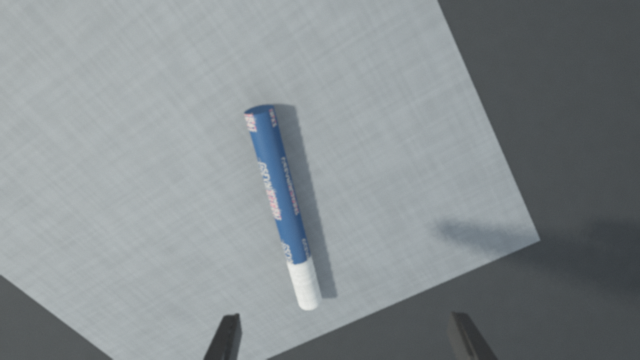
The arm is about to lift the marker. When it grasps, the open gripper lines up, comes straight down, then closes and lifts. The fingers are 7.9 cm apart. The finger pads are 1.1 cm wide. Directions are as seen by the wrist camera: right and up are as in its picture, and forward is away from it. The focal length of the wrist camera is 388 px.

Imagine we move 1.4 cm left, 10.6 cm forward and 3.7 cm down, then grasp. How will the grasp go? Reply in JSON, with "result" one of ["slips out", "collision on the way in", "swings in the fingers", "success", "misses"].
{"result": "misses"}

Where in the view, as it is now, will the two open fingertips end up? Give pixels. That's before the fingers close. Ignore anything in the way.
(252, 319) and (372, 318)

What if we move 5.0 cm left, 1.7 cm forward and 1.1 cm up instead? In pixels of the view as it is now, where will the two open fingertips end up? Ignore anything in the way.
(132, 282) and (317, 281)

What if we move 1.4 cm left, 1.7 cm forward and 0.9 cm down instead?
(216, 330) and (402, 328)

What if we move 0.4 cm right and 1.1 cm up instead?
(250, 294) and (457, 292)

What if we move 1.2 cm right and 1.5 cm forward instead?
(278, 309) and (465, 308)

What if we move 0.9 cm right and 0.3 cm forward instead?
(266, 320) and (469, 318)

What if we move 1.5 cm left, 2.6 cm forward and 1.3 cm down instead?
(219, 330) and (395, 329)
